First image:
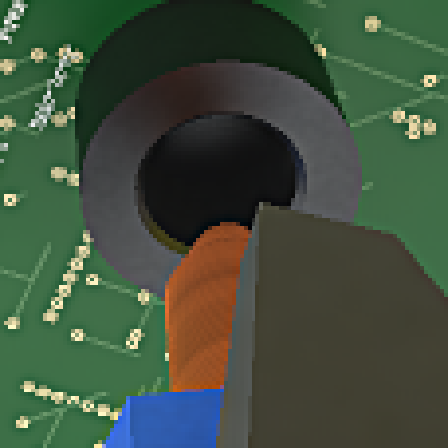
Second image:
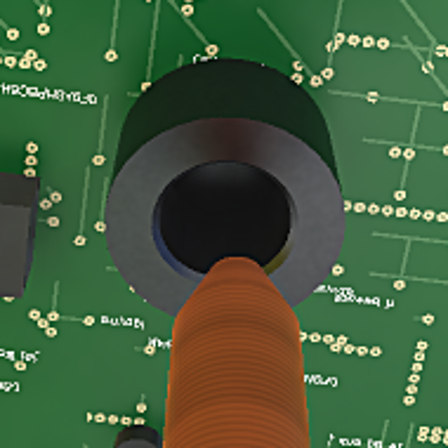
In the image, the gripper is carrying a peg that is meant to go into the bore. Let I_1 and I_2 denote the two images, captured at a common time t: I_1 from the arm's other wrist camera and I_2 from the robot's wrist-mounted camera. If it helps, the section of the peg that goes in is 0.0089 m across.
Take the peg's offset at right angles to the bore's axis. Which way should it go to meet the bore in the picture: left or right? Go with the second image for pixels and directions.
Left
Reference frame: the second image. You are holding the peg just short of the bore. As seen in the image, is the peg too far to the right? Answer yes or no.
Yes
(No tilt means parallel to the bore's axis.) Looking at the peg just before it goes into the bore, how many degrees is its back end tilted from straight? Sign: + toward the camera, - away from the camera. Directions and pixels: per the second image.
-2.5°
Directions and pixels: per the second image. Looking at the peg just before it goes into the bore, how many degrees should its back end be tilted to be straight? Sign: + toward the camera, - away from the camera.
+2.5°
